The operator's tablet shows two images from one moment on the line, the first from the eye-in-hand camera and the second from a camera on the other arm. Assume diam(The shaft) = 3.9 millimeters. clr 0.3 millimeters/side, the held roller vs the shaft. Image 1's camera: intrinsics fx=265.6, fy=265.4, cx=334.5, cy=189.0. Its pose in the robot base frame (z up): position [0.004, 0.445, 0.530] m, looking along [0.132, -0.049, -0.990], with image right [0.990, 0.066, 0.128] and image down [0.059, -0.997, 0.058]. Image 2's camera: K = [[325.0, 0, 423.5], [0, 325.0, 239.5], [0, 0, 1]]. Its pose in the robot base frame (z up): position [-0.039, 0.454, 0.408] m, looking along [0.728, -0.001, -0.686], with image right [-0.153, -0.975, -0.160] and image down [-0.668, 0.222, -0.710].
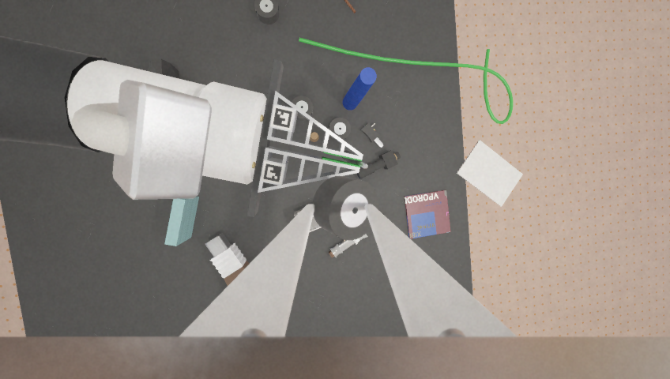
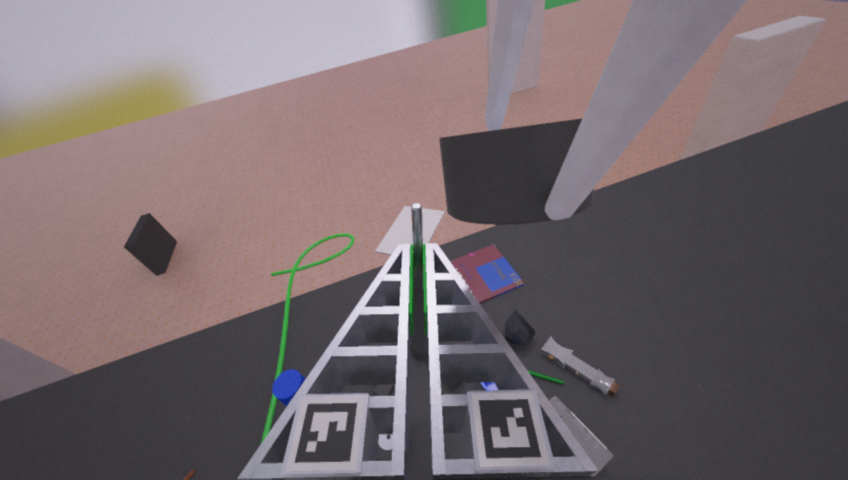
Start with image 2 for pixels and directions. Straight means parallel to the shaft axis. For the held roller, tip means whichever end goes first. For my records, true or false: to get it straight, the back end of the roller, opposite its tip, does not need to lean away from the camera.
True
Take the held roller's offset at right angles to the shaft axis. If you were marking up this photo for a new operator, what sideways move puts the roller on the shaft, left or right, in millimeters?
Left, 31 mm
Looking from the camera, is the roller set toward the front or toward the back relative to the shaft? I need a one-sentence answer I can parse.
It is set toward the front.
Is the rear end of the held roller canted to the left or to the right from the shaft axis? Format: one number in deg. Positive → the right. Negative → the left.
-10.3
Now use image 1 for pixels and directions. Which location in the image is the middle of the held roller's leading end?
[336, 203]
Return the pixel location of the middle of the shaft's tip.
[365, 166]
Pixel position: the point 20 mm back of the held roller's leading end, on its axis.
[353, 210]
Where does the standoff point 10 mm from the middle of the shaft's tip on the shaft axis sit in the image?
[368, 168]
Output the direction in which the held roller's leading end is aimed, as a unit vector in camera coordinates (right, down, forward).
[-0.55, -0.16, 0.82]
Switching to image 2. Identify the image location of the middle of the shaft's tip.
[416, 205]
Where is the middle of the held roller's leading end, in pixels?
[516, 206]
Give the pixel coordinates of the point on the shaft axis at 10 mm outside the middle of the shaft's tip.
[415, 181]
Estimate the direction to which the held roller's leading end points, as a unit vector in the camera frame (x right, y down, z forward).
[0.13, 0.95, 0.29]
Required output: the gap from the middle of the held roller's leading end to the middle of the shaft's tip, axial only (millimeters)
12 mm
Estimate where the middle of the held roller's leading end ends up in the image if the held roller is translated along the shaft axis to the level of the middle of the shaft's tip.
[508, 237]
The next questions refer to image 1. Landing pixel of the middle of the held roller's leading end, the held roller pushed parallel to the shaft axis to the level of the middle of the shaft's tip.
[335, 199]
